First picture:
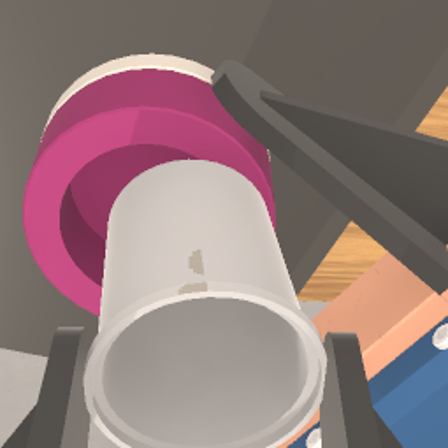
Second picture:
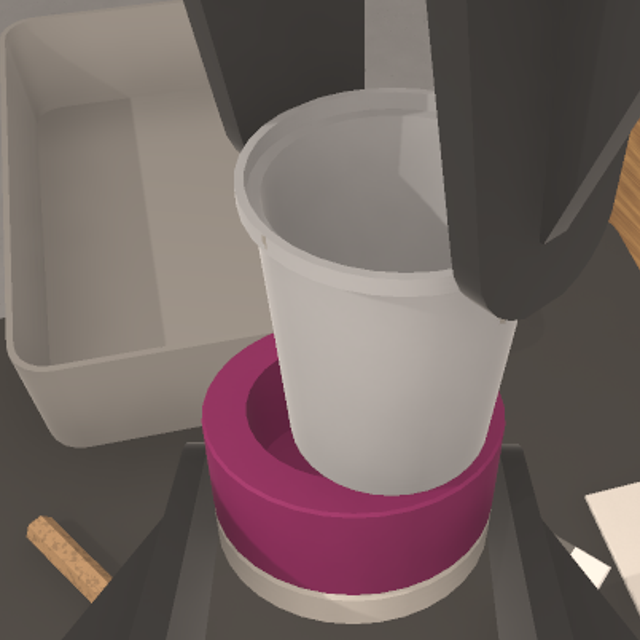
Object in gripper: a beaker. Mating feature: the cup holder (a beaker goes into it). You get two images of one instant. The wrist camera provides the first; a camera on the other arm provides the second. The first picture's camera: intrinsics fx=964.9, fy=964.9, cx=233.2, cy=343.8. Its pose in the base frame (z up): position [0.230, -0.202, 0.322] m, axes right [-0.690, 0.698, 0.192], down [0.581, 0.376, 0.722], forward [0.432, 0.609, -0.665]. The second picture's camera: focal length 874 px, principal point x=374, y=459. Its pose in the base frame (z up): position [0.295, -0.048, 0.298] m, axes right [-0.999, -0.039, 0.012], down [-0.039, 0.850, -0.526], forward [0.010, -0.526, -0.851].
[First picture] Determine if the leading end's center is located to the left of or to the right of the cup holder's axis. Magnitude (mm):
Right, 6.6 mm
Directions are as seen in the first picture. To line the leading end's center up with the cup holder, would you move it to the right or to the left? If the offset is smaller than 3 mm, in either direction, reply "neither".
Left
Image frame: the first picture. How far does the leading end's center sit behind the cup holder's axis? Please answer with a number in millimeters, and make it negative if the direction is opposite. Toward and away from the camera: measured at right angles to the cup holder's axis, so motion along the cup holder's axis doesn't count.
-1.3
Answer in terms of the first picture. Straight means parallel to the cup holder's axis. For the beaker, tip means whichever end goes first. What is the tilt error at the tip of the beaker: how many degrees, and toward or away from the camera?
4.3° toward the camera
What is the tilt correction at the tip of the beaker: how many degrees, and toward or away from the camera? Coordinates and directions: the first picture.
4.3° away from the camera
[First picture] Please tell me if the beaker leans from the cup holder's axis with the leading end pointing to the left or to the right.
Left
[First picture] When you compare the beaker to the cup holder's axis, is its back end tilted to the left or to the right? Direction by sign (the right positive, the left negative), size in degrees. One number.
5.6
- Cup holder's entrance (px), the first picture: x=149, y=226
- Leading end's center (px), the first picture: x=188, y=229
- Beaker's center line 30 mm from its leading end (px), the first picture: x=203, y=350
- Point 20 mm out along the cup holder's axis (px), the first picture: x=142, y=293
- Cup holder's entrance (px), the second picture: x=354, y=403
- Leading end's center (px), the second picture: x=389, y=416
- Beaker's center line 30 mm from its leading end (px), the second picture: x=397, y=233
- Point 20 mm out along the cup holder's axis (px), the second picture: x=354, y=281
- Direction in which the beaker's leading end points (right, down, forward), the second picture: [-0.02, 0.63, 0.78]
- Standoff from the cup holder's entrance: 1.8 mm
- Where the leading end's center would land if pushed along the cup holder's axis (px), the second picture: x=388, y=426
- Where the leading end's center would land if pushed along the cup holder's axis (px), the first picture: x=189, y=223
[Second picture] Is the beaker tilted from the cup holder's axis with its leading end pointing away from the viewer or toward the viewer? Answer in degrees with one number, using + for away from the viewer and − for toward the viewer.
7.1
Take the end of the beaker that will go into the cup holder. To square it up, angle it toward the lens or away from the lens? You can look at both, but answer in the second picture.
Toward the lens
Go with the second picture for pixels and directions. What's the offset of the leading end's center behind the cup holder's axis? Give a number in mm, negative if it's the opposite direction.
-4.6
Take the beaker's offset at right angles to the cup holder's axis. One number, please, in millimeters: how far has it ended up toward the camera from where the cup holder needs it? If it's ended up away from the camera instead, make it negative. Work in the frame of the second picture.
+4.6 mm
